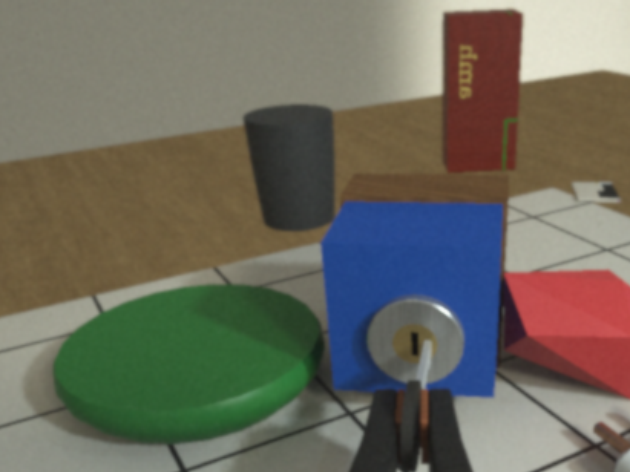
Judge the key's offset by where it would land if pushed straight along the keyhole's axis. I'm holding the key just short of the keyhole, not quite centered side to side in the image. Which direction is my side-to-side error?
Rightward.

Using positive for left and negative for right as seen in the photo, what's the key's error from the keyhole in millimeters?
-4.4 mm
